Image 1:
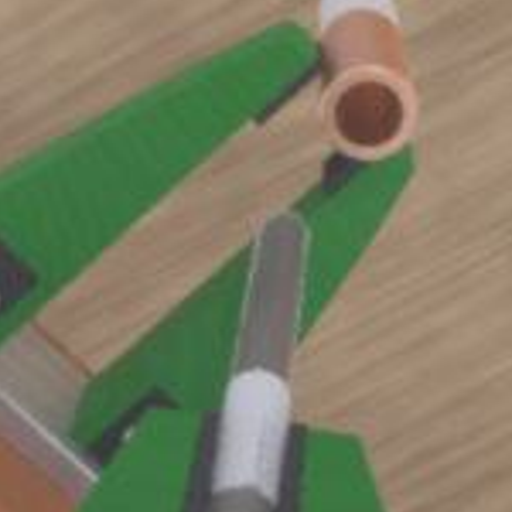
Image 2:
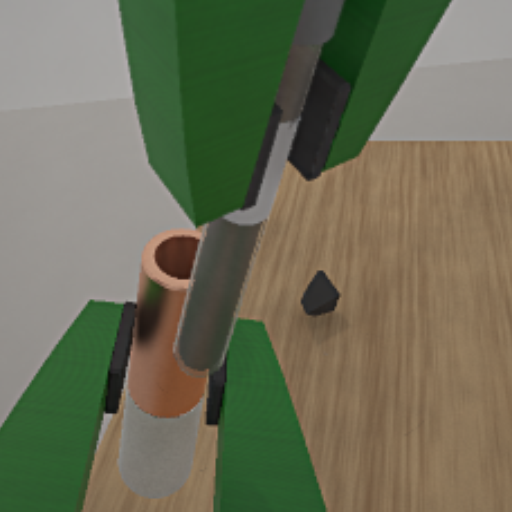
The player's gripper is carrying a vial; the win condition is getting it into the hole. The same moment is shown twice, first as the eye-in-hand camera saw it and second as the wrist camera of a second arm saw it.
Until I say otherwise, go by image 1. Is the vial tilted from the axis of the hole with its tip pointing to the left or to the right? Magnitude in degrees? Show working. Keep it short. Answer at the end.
Tip at [284, 229]
30 mm back along its center line: [262, 373]
If it were straight, that would be at [277, 344]
The difference has a component of 16.0 px to the left
At about 7.69 px/mm, that's 16.0 / 7.69 = 2.1 mm
Its tail end leans asin(2.1 / 30) = 4° that way, so its tip points to the right
Answer: right, 4 deg
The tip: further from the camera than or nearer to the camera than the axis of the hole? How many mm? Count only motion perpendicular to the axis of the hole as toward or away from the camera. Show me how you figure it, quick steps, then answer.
Image 1: tip at [284, 229], hole at [369, 114]
Image 2: tip at [198, 354], hole at [184, 256]
Let g be the gap along the axis, d the offset away from image 1's camera, and s the offset to the right in image 1
s ≈ -13.8 mm
In image 1 it looks 15.8 mm out along the axis: 0.38 g + 0.92 d + 0.1 s = 15.8
In image 2 it looks -13.5 mm out along the axis: 0.73 g - 0.45 d + 0.51 s = -13.5
Solving: g = 2.1 mm, d = 17.8 mm
Answer: further, 17.8 mm
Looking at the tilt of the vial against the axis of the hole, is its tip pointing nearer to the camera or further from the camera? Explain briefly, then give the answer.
If it were straight, the vial would be seen about 28° from end-on
It's seen about 37° from end-on
Its tail end leans 37 - 28 = 9° further from the camera, so its tip points nearer to the camera
Answer: nearer
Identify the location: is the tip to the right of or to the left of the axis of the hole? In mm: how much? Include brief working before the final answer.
Tip at [284, 229], hole at [369, 114]
Gap along the axis ≈ 2.1 mm
Pushed straight in, it lands at [284, 222]
Its miss has a component of 86.6 px to the left
Scale that way ≈ 6.29 px/mm
Offset = 86.6 / 6.29 = 13.8 mm
Answer: left, 13.8 mm
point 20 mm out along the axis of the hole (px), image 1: [376, 170]
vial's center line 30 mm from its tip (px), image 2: [235, 220]
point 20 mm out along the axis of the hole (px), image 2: [197, 166]
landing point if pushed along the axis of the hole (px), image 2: [196, 364]
